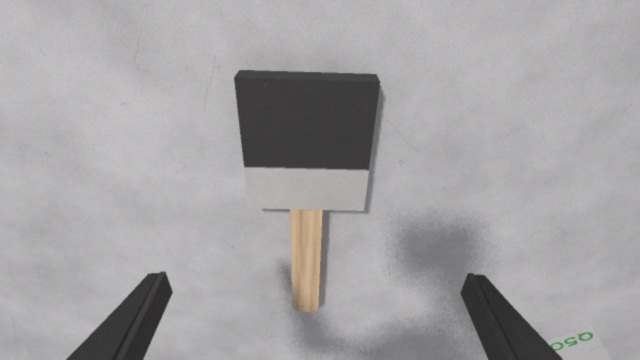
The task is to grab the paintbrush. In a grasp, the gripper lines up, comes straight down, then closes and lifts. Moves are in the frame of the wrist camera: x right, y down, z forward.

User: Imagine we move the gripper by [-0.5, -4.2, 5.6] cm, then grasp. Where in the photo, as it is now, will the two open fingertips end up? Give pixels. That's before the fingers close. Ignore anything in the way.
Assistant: [208, 168] and [408, 169]

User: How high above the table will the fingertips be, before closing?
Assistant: 0.8 cm

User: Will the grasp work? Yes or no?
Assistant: Yes
